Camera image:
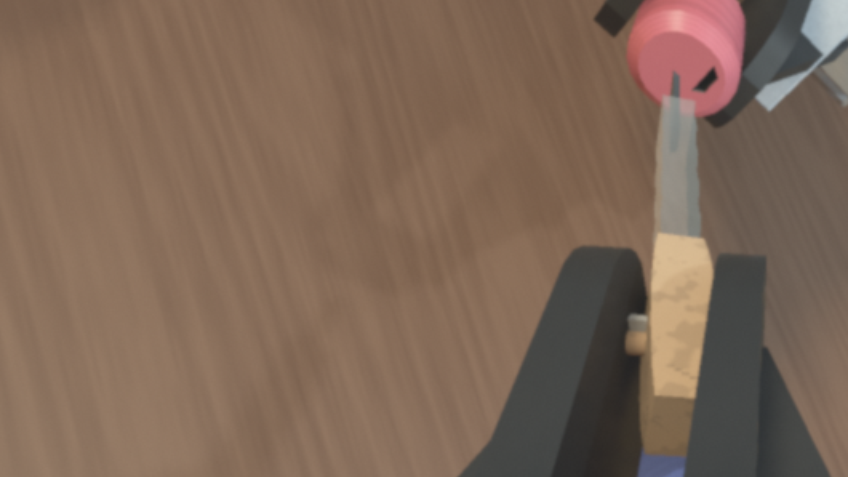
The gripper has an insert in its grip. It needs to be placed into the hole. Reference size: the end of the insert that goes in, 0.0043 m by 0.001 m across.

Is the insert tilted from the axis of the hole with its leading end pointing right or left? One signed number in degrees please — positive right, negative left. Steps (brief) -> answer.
Leading end at [674, 84]
50 mm back along its center line: [676, 324]
If it were straight, that would be at [611, 353]
The difference has a component of 56.8 px right
At about 10.3 px/mm, that's 56.8 / 10.3 = 5.5 mm
Its tail end leans asin(5.5 / 50) = 6° that way, so its leading end points left
Final answer: -6
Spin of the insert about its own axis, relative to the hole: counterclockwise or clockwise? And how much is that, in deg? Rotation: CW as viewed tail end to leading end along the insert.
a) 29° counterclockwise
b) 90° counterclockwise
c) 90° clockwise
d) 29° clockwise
a
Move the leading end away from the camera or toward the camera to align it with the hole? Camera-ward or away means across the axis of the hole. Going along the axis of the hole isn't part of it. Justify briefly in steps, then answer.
Leading end at [674, 84], hole at [706, 82]
Gap along the axis ≈ 7.1 mm
Pushed straight in, it lands at [680, 58]
Its miss has a component of 14.7 px toward the camera
Scale that way ≈ 6.02 px/mm
Offset = 14.7 / 6.02 = 2.4 mm
Final answer: Away
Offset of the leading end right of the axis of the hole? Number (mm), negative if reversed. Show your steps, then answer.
Leading end at [674, 84], hole at [706, 82]
Gap along the axis ≈ 7.1 mm
Pushed straight in, it lands at [680, 58]
Its miss has a component of 30.4 px left
Scale that way ≈ 6.67 px/mm
Offset = 30.4 / 6.67 = 4.6 mm
Final answer: -4.6
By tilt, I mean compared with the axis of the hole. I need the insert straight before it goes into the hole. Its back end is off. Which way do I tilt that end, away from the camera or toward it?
Away from the camera.
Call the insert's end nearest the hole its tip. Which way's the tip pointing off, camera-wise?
Away from the camera.
